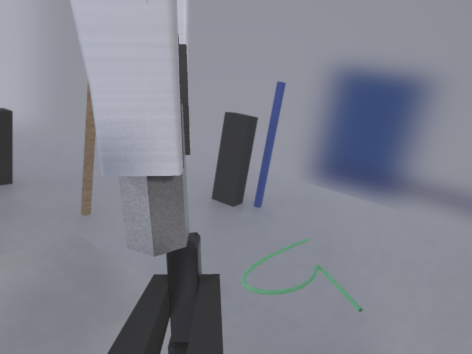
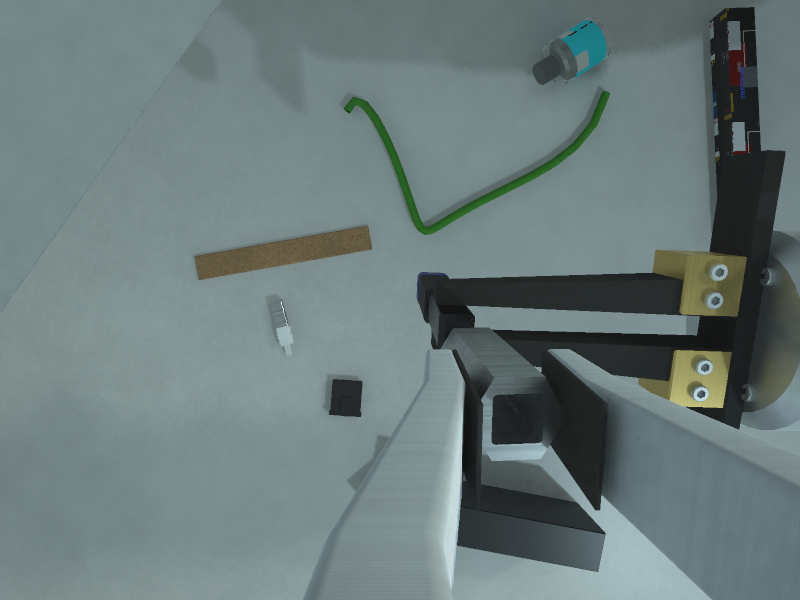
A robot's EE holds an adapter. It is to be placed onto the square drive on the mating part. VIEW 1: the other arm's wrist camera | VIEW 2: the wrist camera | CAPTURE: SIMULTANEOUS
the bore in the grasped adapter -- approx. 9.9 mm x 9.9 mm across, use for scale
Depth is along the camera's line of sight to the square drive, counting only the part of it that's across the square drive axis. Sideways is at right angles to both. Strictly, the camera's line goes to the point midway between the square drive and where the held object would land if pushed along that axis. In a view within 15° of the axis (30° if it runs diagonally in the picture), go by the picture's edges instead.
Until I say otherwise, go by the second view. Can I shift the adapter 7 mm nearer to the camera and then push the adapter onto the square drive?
No. Swing the adapter's tail end 4° to the left and 2° nearer to the camera, pivoting on its leading end. Turn it 2° clockwise, as seen from its tail end. Then make that move, and push it straight on.
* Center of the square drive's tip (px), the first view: [183, 236]
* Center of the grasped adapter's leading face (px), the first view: [159, 239]
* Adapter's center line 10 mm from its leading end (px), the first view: [157, 208]
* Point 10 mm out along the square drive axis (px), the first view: [181, 205]
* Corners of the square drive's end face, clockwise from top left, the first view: [172, 231], [197, 231], [194, 242], [168, 242]
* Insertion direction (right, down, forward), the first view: [0.01, 0.97, 0.25]
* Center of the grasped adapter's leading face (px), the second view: [470, 358]
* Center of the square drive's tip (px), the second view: [457, 333]
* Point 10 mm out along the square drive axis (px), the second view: [462, 343]
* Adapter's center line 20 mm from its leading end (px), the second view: [490, 384]
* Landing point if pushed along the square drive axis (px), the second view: [469, 357]
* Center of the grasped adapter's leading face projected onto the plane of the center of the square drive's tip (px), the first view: [160, 242]
